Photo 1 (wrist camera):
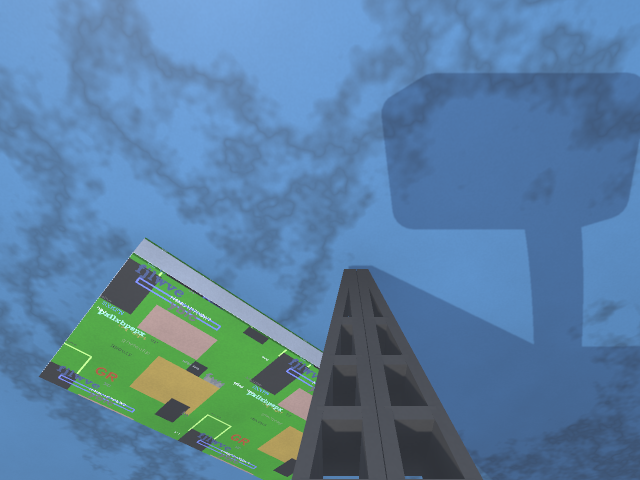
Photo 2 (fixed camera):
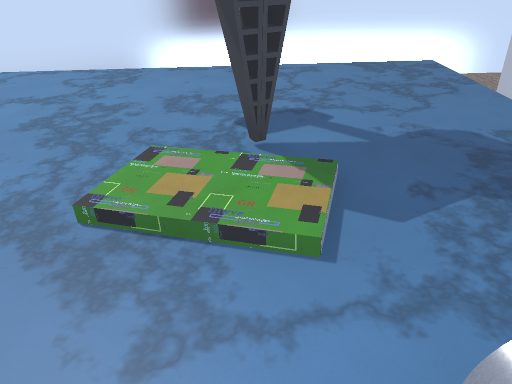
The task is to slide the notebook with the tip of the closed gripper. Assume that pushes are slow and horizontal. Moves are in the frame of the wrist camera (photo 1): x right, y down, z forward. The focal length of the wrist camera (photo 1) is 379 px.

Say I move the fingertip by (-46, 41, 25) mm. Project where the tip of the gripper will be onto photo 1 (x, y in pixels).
(241, 369)

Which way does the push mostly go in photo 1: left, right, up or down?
left

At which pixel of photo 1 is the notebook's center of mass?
(225, 386)

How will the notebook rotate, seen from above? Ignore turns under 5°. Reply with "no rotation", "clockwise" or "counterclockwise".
no rotation
